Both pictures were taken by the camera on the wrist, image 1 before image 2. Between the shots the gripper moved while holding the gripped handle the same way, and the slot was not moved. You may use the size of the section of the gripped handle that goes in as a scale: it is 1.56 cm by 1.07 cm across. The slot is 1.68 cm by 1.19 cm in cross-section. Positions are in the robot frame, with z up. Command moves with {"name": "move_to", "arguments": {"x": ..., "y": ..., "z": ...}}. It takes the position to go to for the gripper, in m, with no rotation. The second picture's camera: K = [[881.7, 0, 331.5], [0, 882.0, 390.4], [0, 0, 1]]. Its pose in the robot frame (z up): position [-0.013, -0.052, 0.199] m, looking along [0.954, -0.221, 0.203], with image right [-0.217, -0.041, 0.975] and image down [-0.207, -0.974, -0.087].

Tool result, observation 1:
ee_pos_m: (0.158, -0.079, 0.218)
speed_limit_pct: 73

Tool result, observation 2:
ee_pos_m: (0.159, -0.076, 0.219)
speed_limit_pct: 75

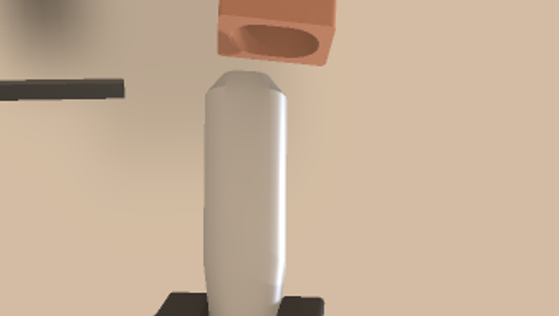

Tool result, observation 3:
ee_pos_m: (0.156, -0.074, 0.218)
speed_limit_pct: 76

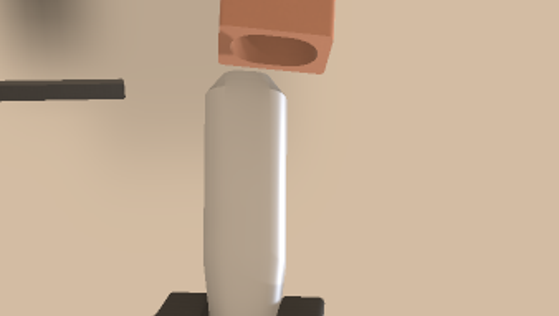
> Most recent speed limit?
76%

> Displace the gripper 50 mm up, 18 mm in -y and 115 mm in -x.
{"name": "move_to", "arguments": {"x": 0.041, "y": -0.092, "z": 0.268}}

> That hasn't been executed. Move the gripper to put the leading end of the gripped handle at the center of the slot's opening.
{"name": "move_to", "arguments": {"x": 0.154, "y": -0.069, "z": 0.223}}
